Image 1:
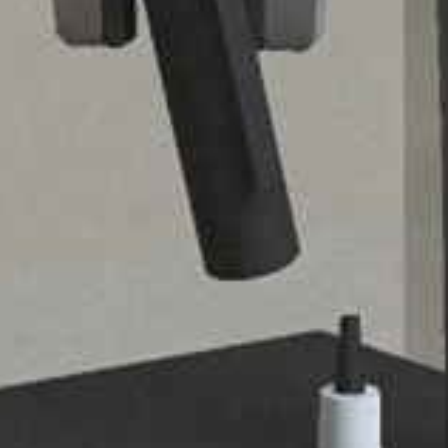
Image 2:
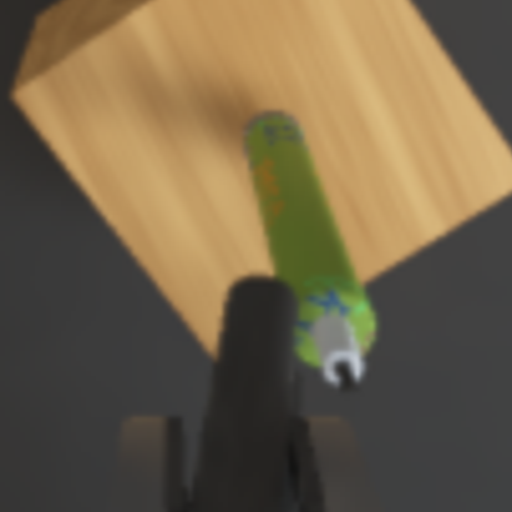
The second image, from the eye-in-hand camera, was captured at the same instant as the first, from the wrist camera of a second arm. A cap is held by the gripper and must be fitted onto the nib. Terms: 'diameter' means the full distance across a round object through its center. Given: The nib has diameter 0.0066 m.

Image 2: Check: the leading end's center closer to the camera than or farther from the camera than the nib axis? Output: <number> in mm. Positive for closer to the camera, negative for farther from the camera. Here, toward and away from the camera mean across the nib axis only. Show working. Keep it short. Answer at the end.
Image 2: leading end at (262, 302), nib at (350, 394)
Image 1: leading end at (253, 262), nib at (349, 316)
Let g be the gap along the axis, d the offset away from image 2's camera, and s the offset to the right in image 2
s ≈ -9.4 mm
In image 2 it looks -15.6 mm out along the axis: 0.55 g + 0.84 d + 0.04 s = -15.6
In image 1 it looks 5.8 mm out along the axis: 0.97 g - 0.24 d + 0.02 s = 5.8
Solving: g = 1.5 mm, d = -19.1 mm
So: 19.1
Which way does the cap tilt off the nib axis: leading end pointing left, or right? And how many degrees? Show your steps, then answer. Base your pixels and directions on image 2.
Leading end at (262, 302)
30 mm back along its center line: (242, 453)
If it were straight, that would be at (285, 418)
The difference has a component of 51.3 px left
At about 8.08 px/mm, that's 51.3 / 8.08 = 6.3 mm
Its rear end leans asin(6.3 / 30) = 12° that way, so its leading end points right
So: right, 12°
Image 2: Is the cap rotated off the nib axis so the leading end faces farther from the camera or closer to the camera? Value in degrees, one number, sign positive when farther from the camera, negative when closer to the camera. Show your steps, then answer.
Leading end at (262, 302)
30 mm back along its center line: (242, 453)
If it were straight, that would be at (285, 418)
The difference has a component of 28.6 px farther from the camera
At about 7.11 px/mm, that's 28.6 / 7.11 = 4.0 mm
Its rear end leans asin(4.0 / 30) = 8° that way, so its leading end points closer to the camera
So: -8
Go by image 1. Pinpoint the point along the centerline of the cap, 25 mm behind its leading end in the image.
(205, 48)
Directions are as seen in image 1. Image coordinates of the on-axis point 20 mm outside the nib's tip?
(350, 120)
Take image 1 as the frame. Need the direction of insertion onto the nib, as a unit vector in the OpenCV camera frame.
[0.00, 1.00, 0.04]
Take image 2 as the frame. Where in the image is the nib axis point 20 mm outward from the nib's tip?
(375, 475)
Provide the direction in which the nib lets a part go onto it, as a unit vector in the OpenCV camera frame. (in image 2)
[0.00, -0.24, 0.97]
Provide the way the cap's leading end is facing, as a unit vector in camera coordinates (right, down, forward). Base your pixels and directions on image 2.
[0.17, -0.41, 0.90]
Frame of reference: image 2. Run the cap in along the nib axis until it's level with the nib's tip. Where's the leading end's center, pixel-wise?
(261, 297)
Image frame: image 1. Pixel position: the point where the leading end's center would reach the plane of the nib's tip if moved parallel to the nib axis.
(253, 275)
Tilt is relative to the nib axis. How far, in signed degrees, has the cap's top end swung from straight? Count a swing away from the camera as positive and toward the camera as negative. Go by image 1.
-8°
